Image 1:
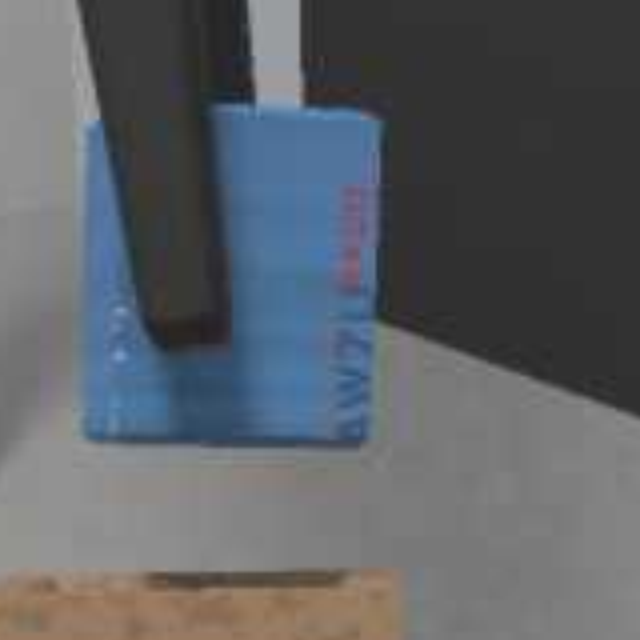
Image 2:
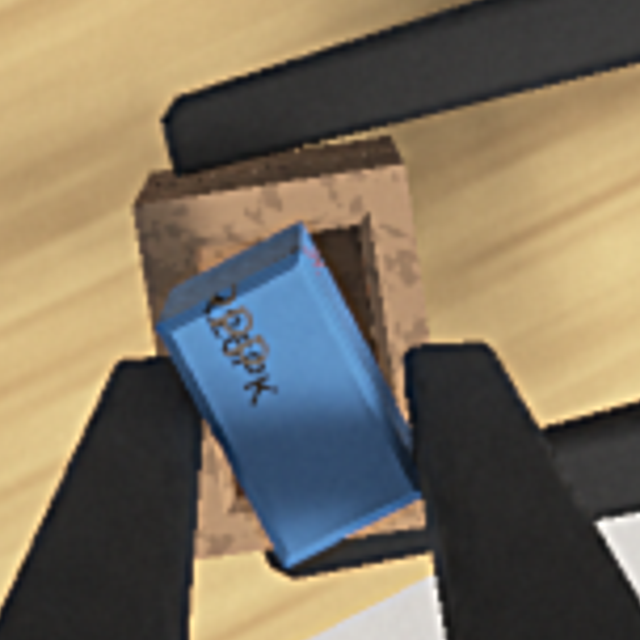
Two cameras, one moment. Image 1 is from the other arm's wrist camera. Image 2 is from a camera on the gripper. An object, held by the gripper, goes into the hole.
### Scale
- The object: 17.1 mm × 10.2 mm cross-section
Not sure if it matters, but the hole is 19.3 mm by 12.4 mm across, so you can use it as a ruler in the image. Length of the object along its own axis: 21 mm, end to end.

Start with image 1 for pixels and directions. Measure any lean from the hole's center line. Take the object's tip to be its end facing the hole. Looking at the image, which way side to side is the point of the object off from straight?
Left

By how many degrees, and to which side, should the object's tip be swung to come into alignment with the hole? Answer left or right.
2 degrees, right

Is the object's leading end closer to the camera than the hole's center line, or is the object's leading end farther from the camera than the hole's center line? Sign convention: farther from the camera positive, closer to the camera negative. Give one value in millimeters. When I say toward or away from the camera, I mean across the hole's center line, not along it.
-0.2

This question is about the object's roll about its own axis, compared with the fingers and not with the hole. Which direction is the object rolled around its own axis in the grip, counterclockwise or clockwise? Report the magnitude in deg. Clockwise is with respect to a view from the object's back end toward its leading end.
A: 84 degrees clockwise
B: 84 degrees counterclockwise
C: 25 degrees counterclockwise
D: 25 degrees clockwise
C

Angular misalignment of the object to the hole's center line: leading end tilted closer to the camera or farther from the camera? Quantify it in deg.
0 degrees

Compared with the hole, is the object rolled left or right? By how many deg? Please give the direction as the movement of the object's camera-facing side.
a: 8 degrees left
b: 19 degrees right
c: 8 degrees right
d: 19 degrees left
b
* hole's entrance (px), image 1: [191, 581]
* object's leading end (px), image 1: [222, 446]
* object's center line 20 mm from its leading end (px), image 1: [230, 137]
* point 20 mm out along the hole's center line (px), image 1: [186, 279]
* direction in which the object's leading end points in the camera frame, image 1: [-0.02, 0.99, 0.15]
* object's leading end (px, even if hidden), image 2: [293, 359]
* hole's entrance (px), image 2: [296, 365]
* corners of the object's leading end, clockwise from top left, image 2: [187, 291], [296, 233], [398, 428], [290, 484]
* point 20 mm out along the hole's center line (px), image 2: [297, 423]
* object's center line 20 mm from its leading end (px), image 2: [293, 408]
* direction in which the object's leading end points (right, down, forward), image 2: [0.02, -0.13, 0.99]
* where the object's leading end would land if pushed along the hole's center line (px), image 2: [293, 337]
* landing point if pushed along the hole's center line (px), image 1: [224, 581]
